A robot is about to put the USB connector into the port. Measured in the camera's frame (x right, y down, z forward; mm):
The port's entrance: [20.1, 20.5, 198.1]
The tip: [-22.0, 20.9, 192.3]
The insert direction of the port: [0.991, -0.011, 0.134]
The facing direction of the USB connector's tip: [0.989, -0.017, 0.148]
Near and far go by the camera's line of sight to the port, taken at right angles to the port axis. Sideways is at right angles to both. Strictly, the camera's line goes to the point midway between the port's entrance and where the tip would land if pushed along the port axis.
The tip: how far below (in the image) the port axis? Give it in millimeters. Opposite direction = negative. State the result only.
0.0
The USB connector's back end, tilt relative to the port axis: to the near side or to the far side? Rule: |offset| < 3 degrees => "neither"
neither
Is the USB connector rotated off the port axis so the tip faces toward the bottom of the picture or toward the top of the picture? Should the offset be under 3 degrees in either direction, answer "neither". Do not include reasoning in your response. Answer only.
neither
